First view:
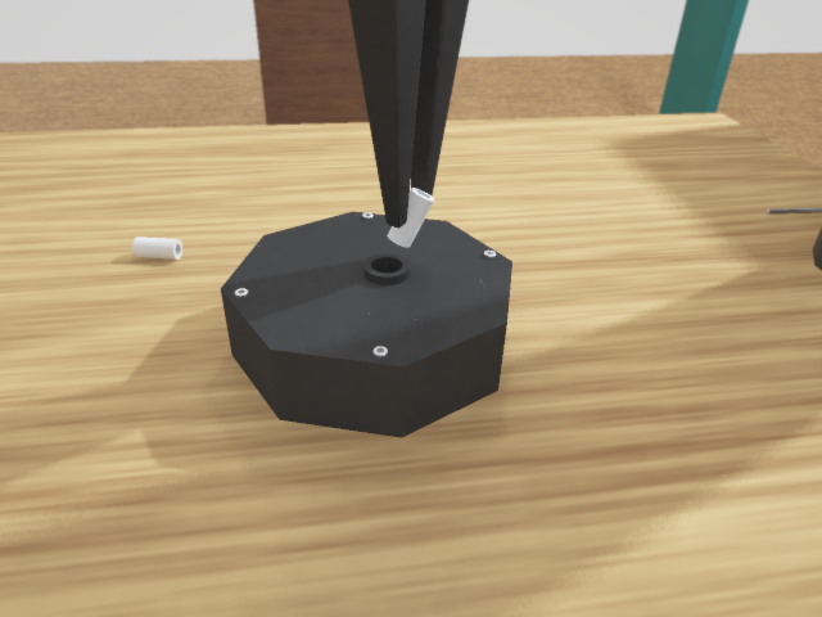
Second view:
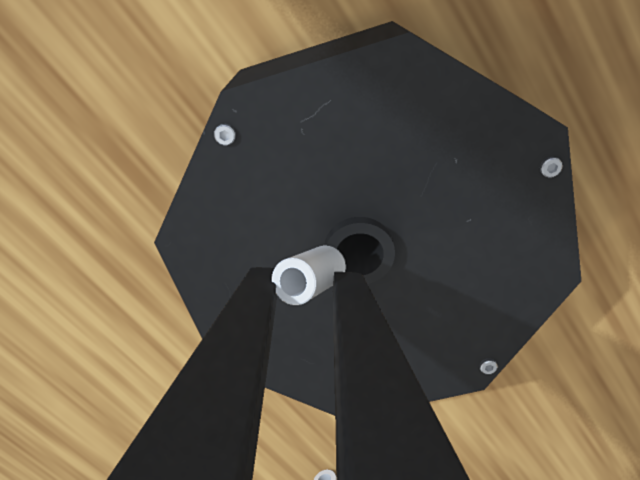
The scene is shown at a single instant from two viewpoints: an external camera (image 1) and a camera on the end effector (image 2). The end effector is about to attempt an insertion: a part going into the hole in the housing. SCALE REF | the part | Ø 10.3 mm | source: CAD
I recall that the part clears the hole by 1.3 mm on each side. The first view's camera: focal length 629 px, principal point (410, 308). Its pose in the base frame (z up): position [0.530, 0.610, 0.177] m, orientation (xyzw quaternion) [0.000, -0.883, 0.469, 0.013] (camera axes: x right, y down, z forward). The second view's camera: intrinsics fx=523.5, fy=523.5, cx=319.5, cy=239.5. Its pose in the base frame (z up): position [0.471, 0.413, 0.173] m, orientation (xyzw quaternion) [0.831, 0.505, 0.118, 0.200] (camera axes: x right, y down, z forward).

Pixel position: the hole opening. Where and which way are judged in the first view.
(386, 264)
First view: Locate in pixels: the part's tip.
(398, 240)
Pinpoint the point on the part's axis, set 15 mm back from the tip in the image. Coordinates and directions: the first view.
(415, 208)
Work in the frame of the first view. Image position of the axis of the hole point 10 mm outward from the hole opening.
(386, 242)
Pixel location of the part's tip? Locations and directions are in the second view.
(326, 265)
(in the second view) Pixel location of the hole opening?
(359, 254)
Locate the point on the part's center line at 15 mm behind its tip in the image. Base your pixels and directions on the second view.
(304, 276)
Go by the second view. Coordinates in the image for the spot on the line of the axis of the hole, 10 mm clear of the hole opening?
(362, 274)
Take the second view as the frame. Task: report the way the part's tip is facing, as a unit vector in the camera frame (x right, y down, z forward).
[0.34, -0.12, 0.93]
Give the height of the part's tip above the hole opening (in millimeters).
7
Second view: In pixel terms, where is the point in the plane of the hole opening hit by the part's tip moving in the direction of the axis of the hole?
(325, 252)
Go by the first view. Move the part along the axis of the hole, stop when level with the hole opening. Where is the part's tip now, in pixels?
(398, 255)
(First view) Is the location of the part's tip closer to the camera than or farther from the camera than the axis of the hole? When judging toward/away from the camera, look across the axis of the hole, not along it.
farther
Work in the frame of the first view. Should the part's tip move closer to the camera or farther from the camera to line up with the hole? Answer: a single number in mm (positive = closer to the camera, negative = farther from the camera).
8
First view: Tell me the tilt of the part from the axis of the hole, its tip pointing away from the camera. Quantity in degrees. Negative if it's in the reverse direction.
-9
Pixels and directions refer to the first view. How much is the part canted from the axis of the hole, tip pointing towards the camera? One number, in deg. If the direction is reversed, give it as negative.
9
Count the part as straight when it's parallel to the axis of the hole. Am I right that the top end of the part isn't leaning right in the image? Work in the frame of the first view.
No
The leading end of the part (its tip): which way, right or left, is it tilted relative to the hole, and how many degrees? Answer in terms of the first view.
Left, 26°
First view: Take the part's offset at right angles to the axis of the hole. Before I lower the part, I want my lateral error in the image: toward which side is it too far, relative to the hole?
The right.
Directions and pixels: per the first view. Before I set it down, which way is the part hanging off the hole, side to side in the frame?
Right
